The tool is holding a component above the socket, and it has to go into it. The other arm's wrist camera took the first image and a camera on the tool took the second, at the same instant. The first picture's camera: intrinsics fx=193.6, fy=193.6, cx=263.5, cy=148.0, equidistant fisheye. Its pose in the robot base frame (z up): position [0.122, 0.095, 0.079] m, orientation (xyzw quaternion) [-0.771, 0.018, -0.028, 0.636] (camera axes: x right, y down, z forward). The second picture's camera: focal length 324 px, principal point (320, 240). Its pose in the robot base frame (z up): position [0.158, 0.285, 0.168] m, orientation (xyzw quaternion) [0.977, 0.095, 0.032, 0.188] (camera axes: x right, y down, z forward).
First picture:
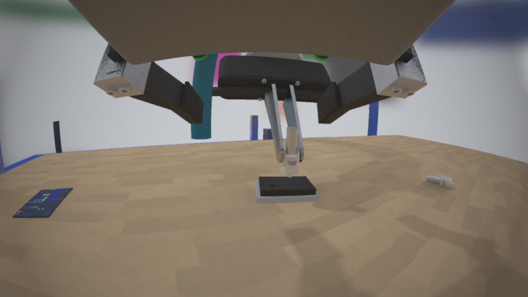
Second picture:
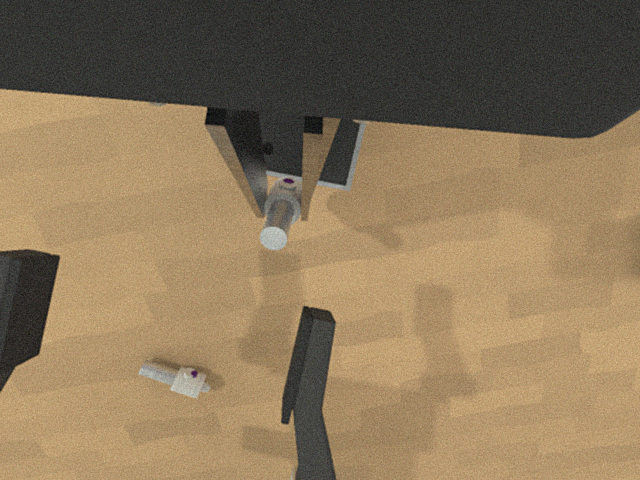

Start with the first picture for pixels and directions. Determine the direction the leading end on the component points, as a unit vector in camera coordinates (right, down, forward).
[0.00, 0.93, 0.37]
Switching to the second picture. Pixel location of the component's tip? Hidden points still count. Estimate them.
(289, 187)
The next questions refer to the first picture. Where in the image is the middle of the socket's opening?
(272, 185)
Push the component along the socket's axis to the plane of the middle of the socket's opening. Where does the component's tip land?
(288, 190)
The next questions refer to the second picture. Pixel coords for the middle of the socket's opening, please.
(267, 148)
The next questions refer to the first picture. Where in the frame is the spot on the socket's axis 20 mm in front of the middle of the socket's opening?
(273, 165)
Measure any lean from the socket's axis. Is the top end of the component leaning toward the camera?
Yes
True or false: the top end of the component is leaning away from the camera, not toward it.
False
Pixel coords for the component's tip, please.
(289, 176)
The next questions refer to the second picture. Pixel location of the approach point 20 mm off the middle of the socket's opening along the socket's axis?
(261, 154)
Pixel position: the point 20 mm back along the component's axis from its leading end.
(283, 207)
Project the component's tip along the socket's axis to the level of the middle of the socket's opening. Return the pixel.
(290, 181)
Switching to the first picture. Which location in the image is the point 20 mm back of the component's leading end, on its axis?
(291, 155)
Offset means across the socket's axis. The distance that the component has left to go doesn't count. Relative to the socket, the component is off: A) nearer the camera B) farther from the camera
A
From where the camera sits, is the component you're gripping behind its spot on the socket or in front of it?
In front
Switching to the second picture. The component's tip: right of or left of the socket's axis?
right
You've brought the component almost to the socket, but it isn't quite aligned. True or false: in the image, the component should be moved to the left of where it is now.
True
